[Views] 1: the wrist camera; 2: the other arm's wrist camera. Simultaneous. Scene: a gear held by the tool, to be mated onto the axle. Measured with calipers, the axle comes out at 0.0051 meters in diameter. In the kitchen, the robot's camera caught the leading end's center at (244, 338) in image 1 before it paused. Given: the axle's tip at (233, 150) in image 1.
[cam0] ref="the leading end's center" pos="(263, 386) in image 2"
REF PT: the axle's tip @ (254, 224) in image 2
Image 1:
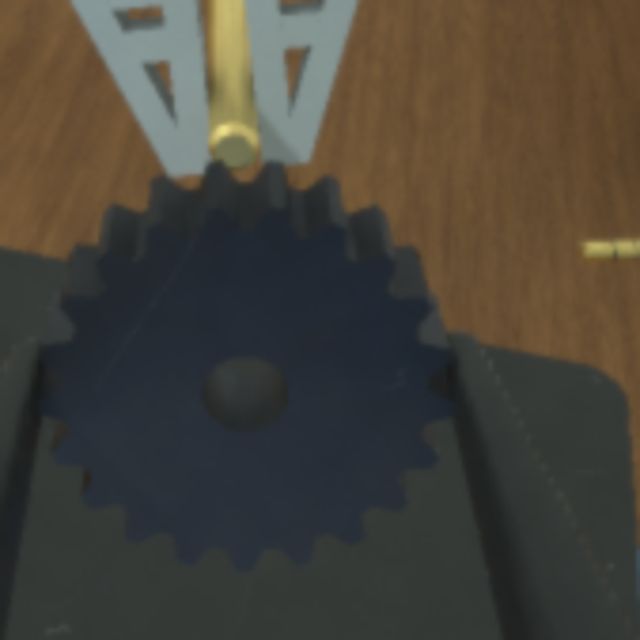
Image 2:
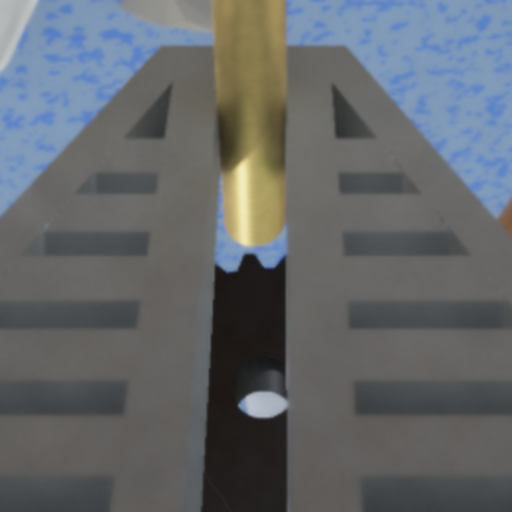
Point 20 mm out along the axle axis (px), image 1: (235, 251)
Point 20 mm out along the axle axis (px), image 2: (257, 342)
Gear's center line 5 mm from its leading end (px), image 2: (263, 409)
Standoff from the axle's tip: 31.6 mm
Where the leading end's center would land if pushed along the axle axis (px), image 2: (259, 211)
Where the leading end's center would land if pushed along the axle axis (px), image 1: (239, 161)
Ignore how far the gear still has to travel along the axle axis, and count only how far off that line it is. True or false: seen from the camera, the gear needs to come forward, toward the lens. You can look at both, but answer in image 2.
True
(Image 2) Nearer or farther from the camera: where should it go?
nearer
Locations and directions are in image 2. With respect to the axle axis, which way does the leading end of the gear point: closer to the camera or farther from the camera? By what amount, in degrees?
0 degrees
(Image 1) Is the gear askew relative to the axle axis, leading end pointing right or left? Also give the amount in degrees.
0 degrees
